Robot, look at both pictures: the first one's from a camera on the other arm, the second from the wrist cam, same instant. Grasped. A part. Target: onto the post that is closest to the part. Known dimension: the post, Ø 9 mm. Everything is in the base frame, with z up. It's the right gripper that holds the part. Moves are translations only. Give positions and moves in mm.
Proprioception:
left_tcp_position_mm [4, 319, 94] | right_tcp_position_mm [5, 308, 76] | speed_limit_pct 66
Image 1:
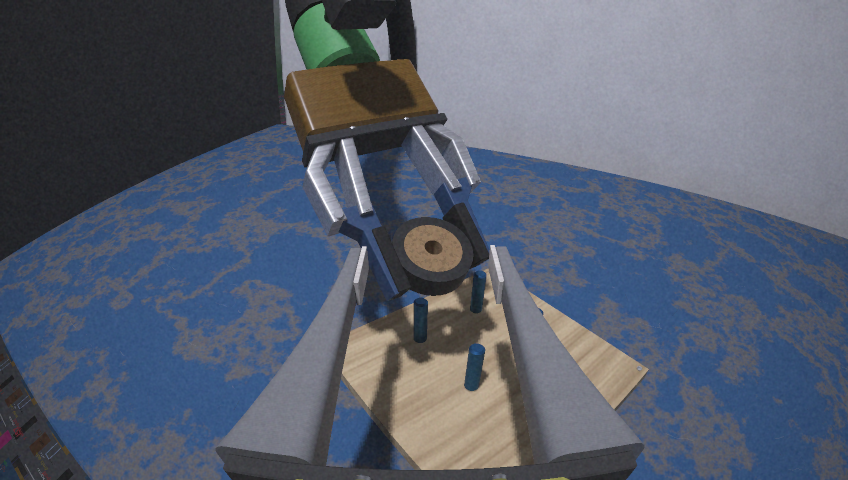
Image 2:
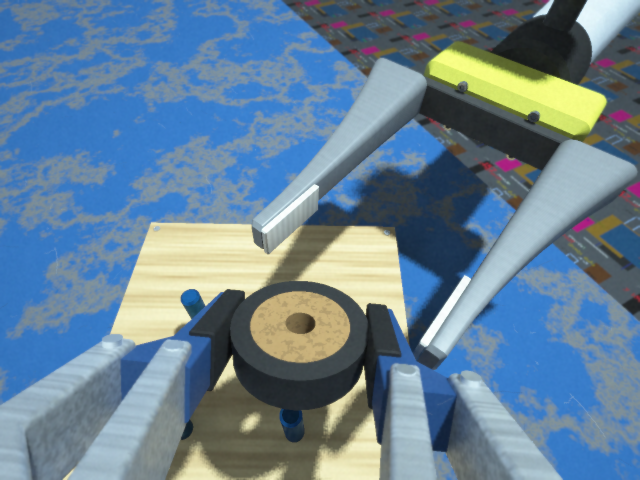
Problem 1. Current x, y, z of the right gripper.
[5, 308, 76]
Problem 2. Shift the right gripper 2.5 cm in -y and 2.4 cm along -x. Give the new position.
[-19, 283, 76]
